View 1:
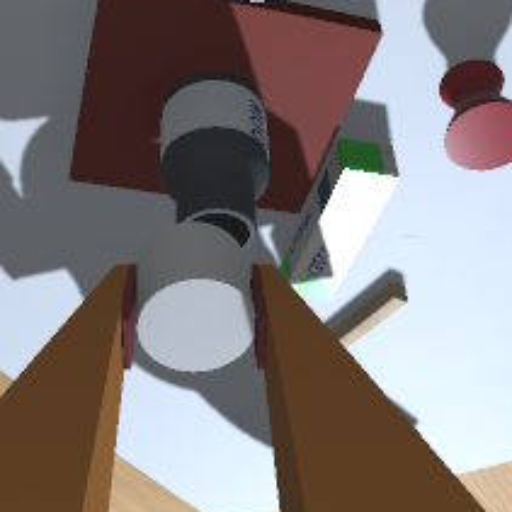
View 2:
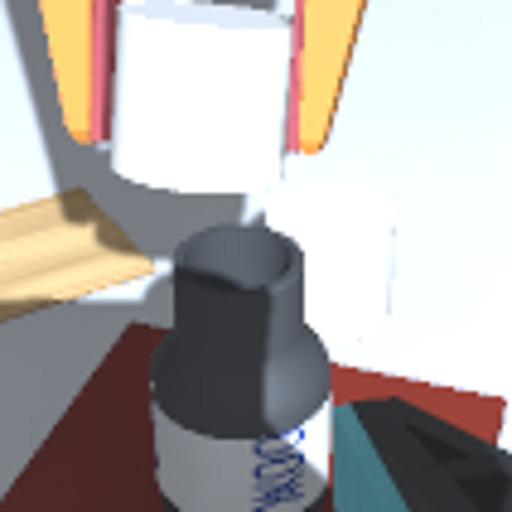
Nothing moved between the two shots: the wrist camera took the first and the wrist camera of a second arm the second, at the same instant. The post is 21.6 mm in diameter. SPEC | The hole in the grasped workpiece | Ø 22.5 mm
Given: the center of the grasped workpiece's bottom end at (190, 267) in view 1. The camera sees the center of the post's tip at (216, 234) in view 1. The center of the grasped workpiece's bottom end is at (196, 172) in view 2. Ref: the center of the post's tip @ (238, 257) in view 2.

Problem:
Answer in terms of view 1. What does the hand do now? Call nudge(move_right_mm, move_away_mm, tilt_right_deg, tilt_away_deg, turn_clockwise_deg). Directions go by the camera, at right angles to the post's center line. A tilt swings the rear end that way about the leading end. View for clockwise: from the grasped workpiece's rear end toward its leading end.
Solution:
nudge(6.7, 3.4, -4, 17, 0)
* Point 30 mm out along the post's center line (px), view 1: (218, 329)
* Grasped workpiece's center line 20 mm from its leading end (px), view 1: (196, 316)
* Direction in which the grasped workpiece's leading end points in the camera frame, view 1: [-0.07, -0.55, 0.83]
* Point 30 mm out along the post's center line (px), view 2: (234, 86)
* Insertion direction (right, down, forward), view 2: [0.02, 0.76, 0.65]
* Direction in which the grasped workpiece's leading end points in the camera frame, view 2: [-0.09, 0.91, 0.40]
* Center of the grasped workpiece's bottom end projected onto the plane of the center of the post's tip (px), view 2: (199, 244)
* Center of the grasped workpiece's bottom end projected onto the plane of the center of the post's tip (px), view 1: (190, 226)
